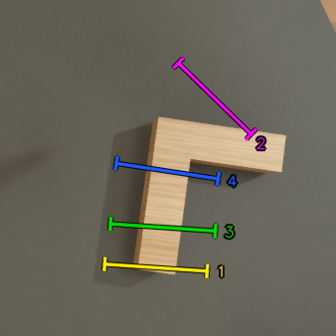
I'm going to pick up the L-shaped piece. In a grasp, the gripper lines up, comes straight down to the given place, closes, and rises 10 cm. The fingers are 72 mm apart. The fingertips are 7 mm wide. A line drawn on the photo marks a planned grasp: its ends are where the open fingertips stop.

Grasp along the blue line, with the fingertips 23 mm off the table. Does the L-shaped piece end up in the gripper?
Yes
